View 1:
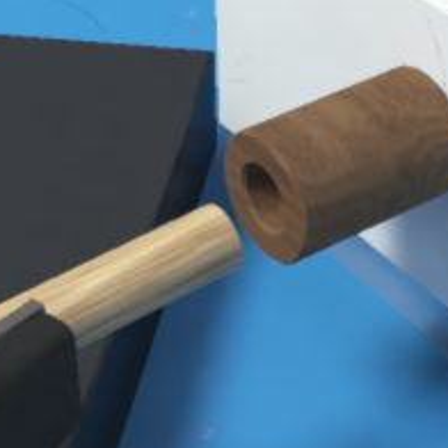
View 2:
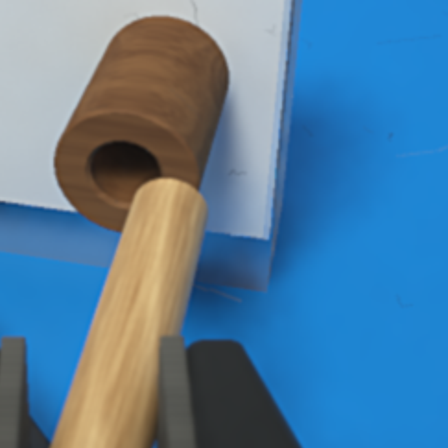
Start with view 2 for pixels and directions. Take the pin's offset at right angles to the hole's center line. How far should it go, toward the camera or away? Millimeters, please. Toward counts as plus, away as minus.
-6.4 mm

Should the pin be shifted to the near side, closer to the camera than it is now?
No

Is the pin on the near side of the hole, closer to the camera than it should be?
Yes

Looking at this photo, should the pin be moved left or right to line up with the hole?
It should be moved left.

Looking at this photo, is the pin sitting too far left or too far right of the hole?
It's sitting too far right.

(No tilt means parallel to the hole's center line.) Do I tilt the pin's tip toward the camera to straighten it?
No.
